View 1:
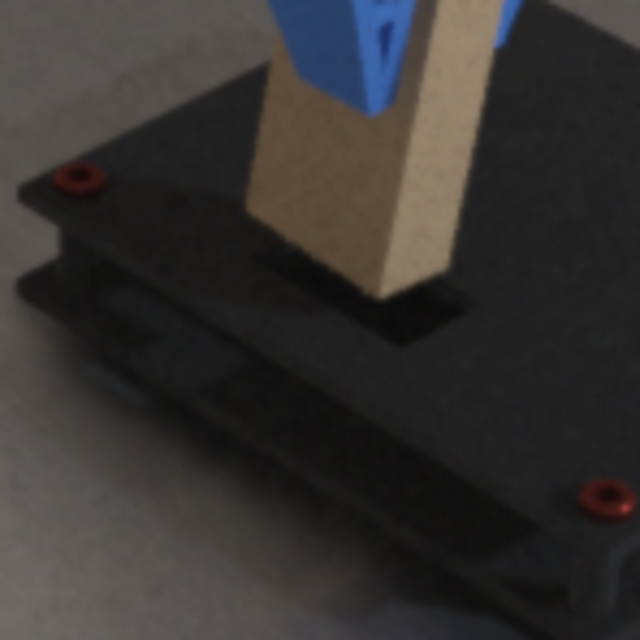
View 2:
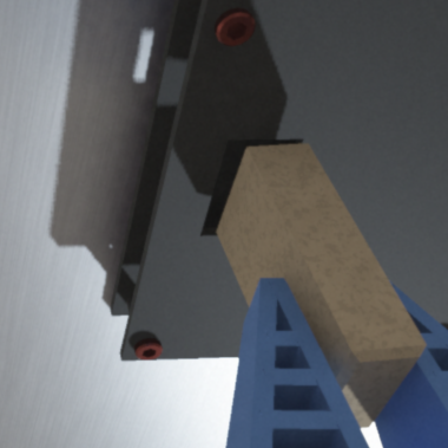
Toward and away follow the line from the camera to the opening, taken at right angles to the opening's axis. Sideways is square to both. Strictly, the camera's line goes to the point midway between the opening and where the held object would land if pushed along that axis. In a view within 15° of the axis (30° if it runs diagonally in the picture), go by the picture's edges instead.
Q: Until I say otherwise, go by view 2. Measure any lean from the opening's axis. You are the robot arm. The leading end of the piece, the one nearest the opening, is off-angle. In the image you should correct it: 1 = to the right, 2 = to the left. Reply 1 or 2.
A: 1
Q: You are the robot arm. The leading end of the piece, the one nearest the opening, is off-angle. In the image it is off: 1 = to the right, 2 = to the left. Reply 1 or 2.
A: 2
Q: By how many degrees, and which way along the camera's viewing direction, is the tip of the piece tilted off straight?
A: 4° toward the camera
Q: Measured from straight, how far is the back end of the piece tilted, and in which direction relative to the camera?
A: 4°, away from the camera
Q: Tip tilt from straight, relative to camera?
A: 4° toward the camera.
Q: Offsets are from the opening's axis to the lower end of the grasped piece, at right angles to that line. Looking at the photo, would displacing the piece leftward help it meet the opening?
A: Yes
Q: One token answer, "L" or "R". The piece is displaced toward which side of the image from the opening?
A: R
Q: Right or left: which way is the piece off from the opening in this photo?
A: It's off to the right.
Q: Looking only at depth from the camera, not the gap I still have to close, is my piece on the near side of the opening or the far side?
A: It's on the near side.
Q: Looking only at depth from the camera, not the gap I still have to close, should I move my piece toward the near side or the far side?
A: Toward the far side.
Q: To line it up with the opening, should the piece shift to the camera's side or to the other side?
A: the other side
